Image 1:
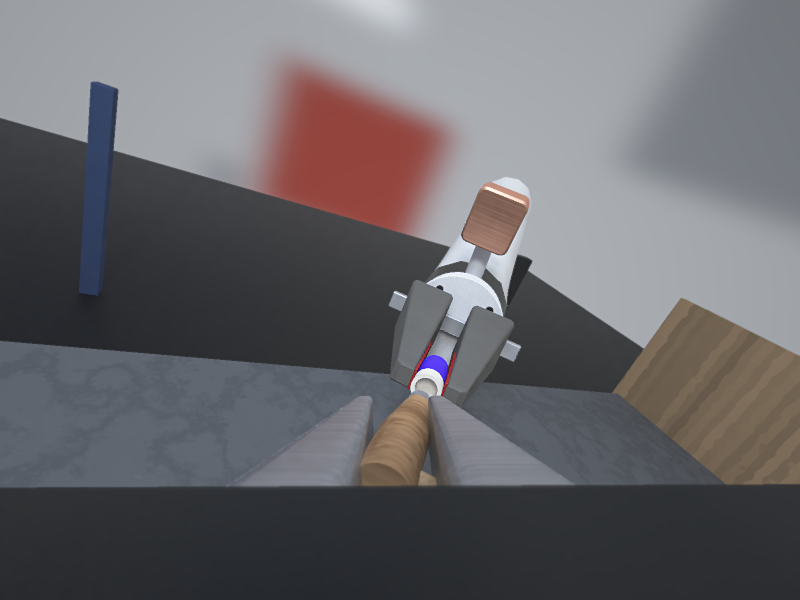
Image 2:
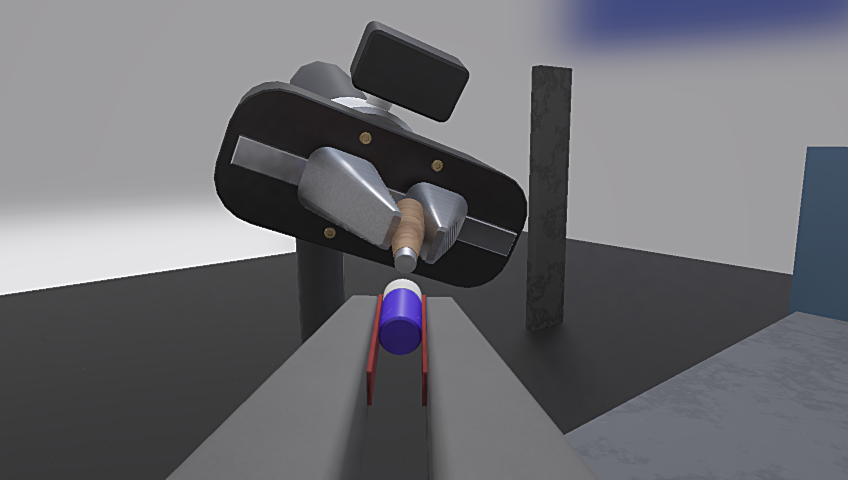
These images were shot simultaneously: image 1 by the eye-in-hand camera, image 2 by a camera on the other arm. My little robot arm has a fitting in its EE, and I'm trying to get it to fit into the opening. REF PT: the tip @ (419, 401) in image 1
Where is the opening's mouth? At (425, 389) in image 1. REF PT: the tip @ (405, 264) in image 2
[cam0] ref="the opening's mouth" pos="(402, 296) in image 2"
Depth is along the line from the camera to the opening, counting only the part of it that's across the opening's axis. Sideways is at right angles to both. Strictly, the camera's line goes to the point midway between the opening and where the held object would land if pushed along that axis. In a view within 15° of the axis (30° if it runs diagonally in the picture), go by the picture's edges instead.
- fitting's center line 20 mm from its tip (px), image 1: (407, 429)
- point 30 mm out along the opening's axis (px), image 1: (408, 430)
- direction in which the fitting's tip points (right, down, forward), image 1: [0.20, -0.09, 0.97]
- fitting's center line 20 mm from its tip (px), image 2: (406, 240)
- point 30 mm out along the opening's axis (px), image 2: (404, 259)
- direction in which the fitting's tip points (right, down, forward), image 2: [0.00, 0.38, -0.93]
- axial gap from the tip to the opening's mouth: 17.6 mm
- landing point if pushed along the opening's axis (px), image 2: (403, 286)
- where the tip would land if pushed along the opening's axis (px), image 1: (428, 380)

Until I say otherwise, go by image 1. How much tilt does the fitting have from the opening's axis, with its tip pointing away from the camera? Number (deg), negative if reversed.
3.3

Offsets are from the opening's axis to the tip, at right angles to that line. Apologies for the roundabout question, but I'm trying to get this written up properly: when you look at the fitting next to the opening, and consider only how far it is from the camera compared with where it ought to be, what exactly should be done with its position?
Move it farther from the camera

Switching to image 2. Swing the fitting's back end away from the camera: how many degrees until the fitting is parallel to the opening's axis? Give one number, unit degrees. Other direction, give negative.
3.3

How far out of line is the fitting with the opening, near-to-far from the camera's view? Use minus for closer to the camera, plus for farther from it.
-3.2 mm

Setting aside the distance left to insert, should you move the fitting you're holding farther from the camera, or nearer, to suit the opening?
Farther
